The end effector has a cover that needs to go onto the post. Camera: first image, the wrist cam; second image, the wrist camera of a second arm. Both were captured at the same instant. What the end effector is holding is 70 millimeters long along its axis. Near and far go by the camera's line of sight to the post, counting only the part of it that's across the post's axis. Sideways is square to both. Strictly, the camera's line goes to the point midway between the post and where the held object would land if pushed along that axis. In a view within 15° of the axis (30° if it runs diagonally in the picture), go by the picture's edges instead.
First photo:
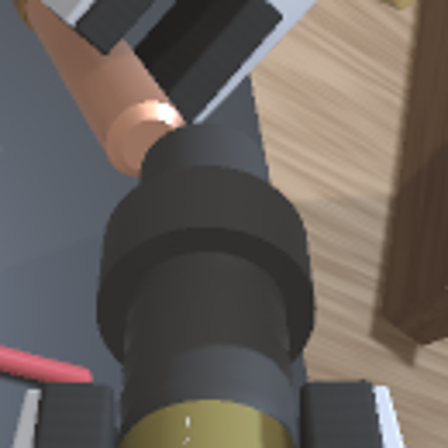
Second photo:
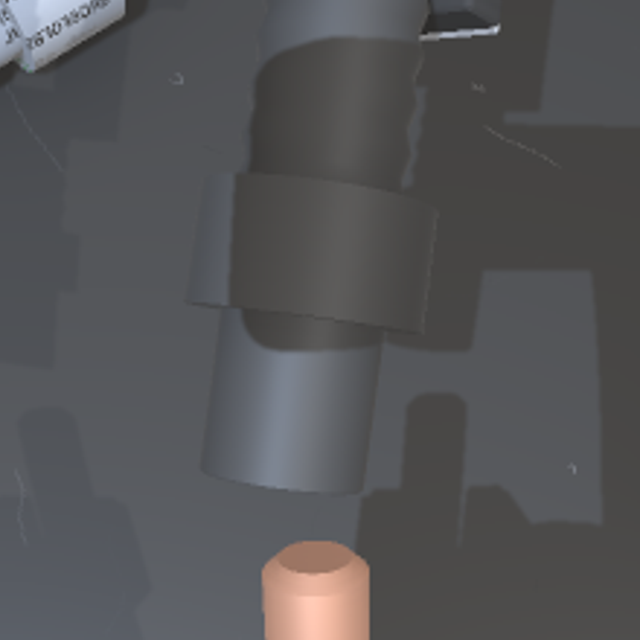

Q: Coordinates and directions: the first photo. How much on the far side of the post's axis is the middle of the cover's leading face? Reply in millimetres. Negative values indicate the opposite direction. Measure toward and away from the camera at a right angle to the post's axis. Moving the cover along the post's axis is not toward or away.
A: 2.7

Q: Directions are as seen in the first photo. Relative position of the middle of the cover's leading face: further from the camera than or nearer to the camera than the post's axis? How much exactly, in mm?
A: Further, 2.7 mm

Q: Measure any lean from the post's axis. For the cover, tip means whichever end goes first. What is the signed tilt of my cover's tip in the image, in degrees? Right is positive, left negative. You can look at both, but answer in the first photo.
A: 18.1°

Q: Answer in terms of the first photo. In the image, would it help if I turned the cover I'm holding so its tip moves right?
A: No
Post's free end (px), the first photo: (150, 145)
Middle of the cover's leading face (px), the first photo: (204, 176)
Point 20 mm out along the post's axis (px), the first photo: (190, 206)
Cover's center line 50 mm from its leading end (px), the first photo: (207, 404)
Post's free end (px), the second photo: (315, 556)
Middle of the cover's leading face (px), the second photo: (280, 480)
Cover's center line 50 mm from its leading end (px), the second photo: (337, 57)
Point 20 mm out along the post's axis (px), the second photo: (309, 402)
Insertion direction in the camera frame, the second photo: [0.03, 0.98, 0.18]
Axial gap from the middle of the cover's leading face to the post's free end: 11.7 mm
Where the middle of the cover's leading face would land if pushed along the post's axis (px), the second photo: (284, 570)
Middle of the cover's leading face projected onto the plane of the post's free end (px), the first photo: (180, 143)
